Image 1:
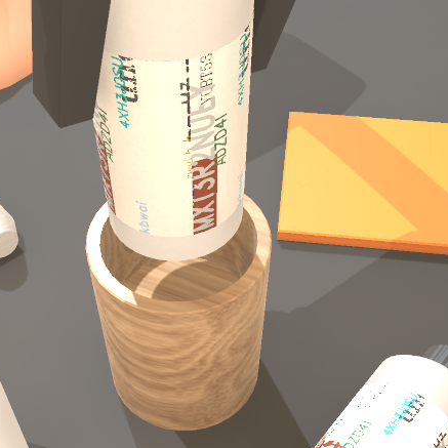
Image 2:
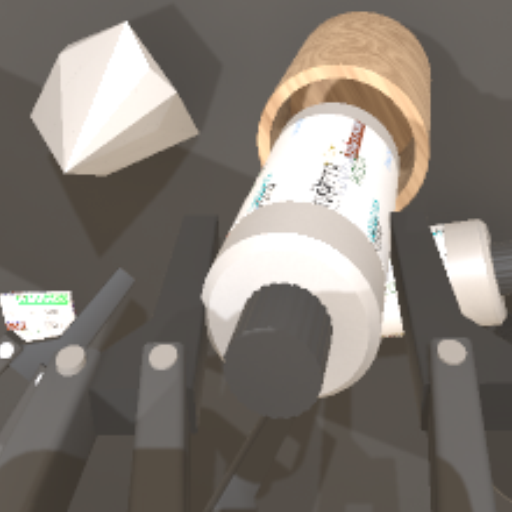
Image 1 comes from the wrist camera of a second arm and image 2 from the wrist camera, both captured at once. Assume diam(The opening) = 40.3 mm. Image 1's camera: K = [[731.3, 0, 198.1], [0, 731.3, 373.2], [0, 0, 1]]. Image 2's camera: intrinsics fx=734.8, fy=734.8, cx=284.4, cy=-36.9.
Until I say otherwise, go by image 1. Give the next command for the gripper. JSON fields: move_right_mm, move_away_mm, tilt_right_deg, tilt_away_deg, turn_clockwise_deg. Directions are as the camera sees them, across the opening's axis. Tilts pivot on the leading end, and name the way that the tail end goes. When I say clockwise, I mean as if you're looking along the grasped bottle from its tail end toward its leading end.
{"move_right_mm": 0.3, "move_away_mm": -0.5, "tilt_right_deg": 0, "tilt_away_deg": 0, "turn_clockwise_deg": 0}
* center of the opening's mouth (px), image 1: [178, 238]
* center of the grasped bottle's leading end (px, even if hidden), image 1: [176, 215]
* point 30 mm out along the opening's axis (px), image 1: [173, 145]
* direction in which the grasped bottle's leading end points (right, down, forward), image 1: [0.01, 0.53, 0.85]
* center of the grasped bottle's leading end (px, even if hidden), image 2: [337, 158]
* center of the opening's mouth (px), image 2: [341, 148]
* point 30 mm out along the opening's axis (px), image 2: [325, 201]
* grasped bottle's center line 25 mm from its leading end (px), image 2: [323, 205]
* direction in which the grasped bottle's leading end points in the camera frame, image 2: [0.20, -0.17, 0.96]
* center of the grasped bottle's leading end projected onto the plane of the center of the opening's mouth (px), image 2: [341, 146]
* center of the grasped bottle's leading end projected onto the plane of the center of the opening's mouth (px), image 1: [177, 237]
